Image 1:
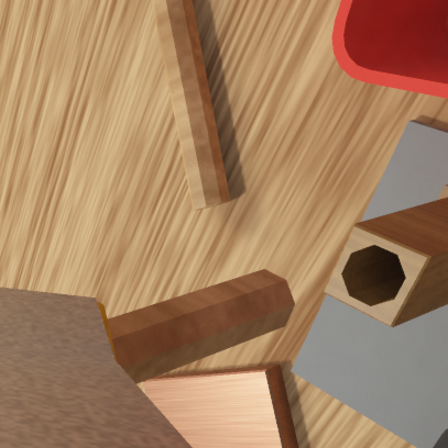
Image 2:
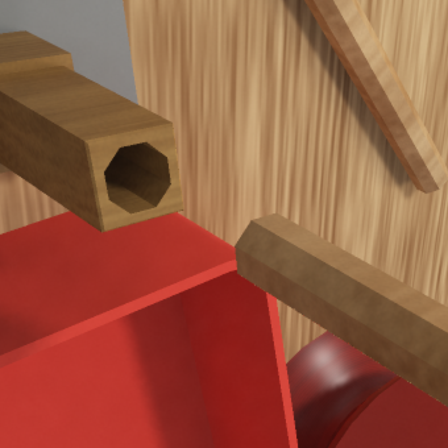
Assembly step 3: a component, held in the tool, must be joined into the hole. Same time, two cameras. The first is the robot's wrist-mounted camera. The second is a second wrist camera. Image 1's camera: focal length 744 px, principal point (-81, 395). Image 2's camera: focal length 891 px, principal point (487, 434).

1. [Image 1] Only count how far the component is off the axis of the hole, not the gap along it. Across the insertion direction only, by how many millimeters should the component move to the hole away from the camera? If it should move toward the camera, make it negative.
-1 mm
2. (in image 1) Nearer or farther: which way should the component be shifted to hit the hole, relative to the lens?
Nearer
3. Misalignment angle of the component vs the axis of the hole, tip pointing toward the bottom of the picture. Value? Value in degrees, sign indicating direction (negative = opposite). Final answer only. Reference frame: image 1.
-1
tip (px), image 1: (265, 300)
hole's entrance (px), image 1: (372, 275)
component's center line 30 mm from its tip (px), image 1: (153, 340)
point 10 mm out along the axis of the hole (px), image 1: (344, 285)
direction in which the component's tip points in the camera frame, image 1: [0.83, -0.28, 0.48]
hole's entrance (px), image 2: (138, 178)
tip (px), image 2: (265, 249)
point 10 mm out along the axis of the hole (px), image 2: (170, 197)
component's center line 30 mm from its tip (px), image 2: (394, 325)
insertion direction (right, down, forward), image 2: [-0.73, -0.46, 0.50]
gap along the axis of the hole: 33 mm
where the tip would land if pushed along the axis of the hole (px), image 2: (150, 181)
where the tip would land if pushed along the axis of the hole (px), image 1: (364, 267)
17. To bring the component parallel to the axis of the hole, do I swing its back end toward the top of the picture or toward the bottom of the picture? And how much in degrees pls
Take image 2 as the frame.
0°
